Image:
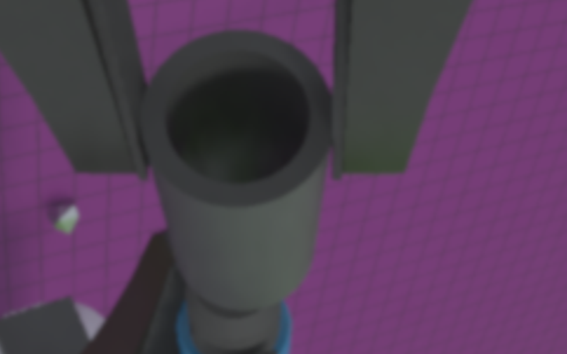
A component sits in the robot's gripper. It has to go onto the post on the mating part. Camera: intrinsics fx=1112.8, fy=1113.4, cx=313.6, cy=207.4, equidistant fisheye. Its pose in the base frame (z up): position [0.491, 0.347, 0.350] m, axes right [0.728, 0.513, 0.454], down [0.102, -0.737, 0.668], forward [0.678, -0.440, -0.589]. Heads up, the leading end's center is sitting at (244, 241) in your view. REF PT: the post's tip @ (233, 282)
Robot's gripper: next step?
Tilt the component's back end 7.8 degrees away from the camera, pivoting on its leading end. Move the component 2 mm left and 3 mm toward the camera. Then slide it straight on.
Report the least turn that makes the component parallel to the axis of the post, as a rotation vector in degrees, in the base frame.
[-6, -3, -4]
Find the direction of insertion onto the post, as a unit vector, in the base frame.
[0.61, -0.75, -0.26]
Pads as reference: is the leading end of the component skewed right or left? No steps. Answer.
Left
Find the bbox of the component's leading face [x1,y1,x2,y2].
[173, 175, 315, 310]
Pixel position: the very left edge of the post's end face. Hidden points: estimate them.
(194, 282)
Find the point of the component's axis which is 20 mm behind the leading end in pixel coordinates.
(241, 196)
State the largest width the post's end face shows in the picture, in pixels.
78
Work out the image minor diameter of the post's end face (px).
71
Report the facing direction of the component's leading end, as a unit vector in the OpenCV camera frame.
[-0.04, 0.32, 0.95]
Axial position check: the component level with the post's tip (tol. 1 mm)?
No
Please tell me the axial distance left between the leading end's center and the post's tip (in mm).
8
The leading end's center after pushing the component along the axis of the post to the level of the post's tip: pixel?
(244, 264)
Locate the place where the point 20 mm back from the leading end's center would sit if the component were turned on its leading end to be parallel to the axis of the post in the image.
(244, 177)
